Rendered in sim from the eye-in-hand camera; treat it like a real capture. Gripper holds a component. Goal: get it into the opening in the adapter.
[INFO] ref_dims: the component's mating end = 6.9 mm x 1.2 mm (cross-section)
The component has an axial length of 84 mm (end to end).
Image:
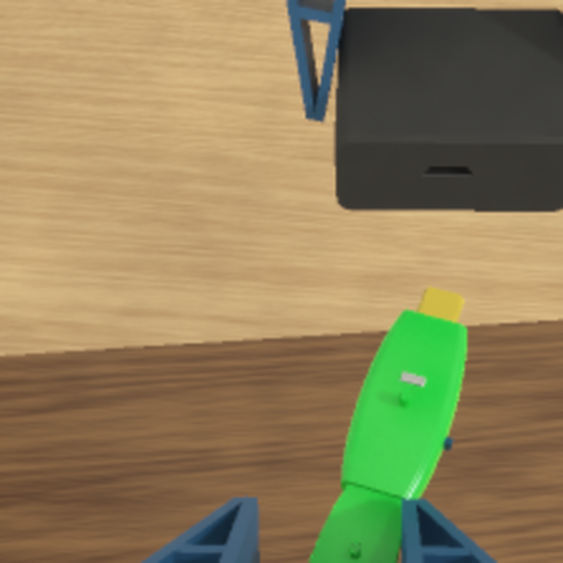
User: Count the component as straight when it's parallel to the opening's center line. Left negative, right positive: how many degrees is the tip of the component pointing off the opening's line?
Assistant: 17°
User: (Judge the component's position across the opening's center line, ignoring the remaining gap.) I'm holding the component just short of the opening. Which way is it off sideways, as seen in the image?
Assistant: Left.
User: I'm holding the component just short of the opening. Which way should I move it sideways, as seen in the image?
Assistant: Right.
